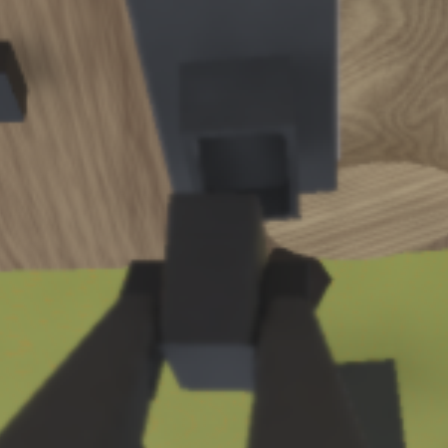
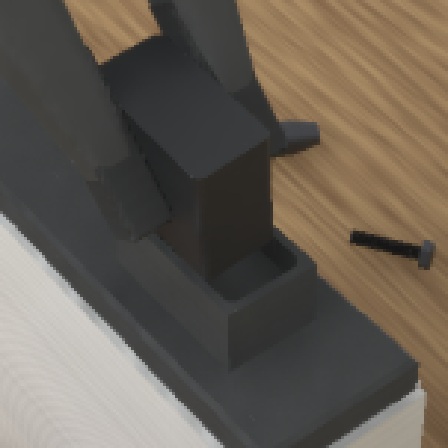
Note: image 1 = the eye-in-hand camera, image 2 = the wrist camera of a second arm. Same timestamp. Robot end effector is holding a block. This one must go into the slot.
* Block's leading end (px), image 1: (220, 227)
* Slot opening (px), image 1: (244, 179)
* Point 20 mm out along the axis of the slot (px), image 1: (252, 299)
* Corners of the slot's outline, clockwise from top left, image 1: (191, 138), (285, 131), (291, 215), (208, 222)
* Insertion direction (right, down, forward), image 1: [-0.09, -0.78, 0.62]
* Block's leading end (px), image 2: (188, 205)
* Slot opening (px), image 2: (212, 232)
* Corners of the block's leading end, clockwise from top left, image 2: (101, 175), (171, 133), (277, 236), (206, 283)
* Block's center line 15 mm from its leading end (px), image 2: (181, 137)
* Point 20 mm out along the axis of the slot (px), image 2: (208, 133)
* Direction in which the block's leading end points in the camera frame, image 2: [0.06, 0.66, 0.75]
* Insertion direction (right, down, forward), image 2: [0.03, 0.75, 0.66]
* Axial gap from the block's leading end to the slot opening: 8 mm
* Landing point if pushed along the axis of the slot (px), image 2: (189, 243)
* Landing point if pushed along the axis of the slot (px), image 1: (218, 180)
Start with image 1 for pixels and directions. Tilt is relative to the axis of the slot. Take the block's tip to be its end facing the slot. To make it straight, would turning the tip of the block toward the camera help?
No
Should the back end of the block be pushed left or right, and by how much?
Right, 5°
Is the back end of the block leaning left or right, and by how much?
Left, 5°
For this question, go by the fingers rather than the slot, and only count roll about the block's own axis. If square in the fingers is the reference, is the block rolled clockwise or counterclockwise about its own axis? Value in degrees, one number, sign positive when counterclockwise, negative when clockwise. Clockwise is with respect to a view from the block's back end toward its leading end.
0
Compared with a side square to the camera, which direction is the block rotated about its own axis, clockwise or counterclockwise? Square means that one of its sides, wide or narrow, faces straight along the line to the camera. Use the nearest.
Counterclockwise
